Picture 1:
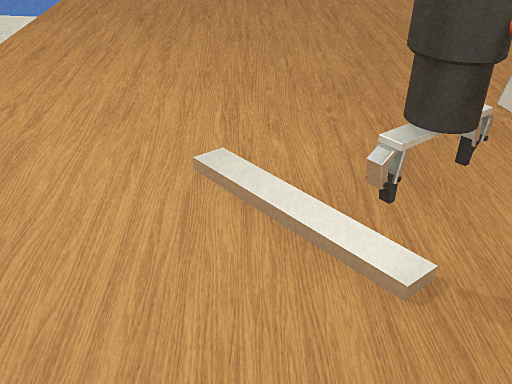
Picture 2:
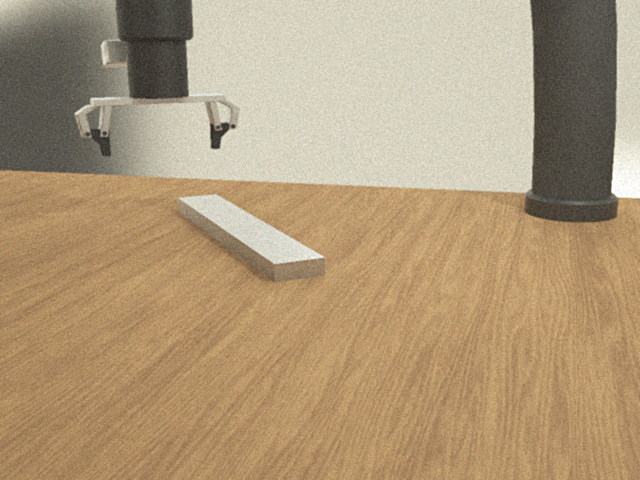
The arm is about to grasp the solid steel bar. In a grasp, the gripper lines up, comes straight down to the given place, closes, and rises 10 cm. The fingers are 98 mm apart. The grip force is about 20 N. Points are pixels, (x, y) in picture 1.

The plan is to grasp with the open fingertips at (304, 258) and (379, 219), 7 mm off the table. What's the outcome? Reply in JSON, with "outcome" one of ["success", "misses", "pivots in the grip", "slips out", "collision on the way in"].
{"outcome": "pivots in the grip"}
